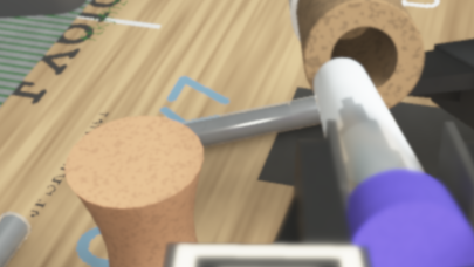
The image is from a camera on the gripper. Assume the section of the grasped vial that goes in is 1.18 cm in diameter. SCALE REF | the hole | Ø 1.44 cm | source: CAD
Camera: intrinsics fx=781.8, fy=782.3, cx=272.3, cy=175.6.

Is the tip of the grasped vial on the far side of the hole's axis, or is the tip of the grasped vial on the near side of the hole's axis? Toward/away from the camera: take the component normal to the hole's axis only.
Far side
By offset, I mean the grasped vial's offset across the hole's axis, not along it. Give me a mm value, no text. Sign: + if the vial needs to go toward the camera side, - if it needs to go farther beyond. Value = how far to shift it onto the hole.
3.2
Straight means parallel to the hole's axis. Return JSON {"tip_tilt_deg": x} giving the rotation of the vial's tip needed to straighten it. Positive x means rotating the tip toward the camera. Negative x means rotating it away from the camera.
{"tip_tilt_deg": 7}
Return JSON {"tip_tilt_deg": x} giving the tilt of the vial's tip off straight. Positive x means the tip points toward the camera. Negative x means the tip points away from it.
{"tip_tilt_deg": -7}
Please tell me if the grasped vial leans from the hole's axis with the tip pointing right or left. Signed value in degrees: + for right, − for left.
-2
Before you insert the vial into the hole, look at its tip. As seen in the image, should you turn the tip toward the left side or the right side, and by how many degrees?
The right side, 2 degrees
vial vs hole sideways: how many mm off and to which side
6.3 mm, left
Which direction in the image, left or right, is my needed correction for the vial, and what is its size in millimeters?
Right, 6.3 mm
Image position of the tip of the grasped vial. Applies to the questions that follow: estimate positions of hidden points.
[340, 84]
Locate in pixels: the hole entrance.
[364, 59]
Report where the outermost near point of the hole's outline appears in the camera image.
[354, 28]
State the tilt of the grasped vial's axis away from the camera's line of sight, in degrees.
14
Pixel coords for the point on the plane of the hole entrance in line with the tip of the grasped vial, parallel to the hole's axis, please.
[340, 82]
